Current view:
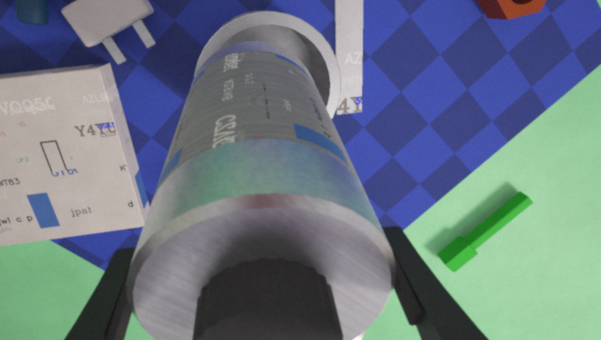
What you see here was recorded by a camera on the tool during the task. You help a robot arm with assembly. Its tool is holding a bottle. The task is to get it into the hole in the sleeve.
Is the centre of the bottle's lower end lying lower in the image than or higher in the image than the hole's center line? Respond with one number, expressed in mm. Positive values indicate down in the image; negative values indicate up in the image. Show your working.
Leading end at (254, 103), hole at (269, 90)
Gap along the axis ≈ 15.2 mm
Pushed straight in, it lands at (252, 96)
Its miss has a component of 5.1 px down in the image
Scale that way ≈ 1.74 px/mm
Offset = 5.1 / 1.74 = 2.9 mm
Answer: 2.9
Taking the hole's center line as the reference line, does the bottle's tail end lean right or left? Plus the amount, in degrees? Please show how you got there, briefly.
Leading end at (254, 103)
50 mm back along its center line: (257, 154)
If it were straight, that would be at (259, 135)
The difference has a component of 3.2 px left
At about 2.5 px/mm, that's 3.2 / 2.5 = 1.3 mm
Its tail end leans asin(1.3 / 50) = 1° that way, so its leading end points right
Answer: Left, 1°
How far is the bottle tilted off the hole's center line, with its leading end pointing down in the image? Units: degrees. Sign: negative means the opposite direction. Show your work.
Leading end at (254, 103)
50 mm back along its center line: (257, 154)
If it were straight, that would be at (259, 135)
The difference has a component of 19.6 px down in the image
At about 2.32 px/mm, that's 19.6 / 2.32 = 8.4 mm
Its tail end leans asin(8.4 / 50) = 10° that way, so its leading end points up in the image
Answer: -10
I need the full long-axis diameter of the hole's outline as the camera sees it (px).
125 px
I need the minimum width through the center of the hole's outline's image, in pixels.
123 px
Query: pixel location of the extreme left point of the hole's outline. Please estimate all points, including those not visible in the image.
(205, 92)
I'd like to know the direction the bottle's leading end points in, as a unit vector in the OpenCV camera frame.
[-0.08, -0.53, 0.84]
